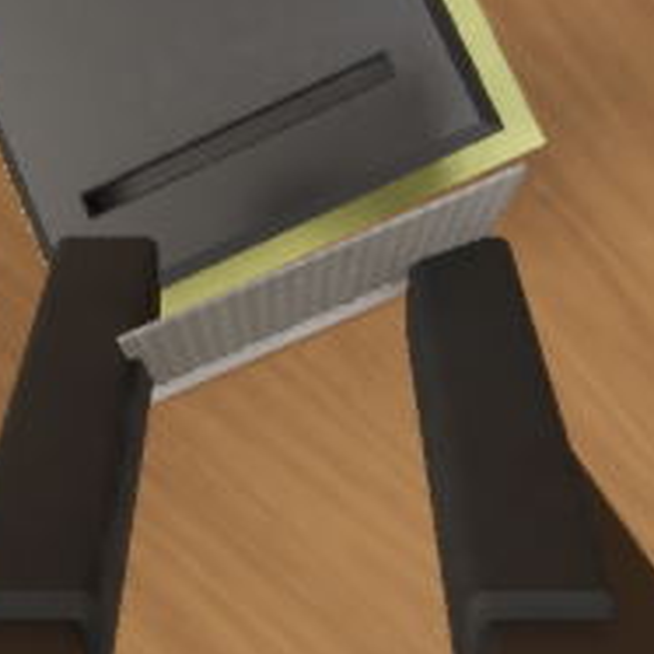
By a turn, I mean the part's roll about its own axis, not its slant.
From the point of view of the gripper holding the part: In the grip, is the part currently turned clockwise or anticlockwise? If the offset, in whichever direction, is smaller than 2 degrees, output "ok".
anticlockwise

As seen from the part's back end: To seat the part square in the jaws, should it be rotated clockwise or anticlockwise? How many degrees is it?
clockwise, 23 degrees
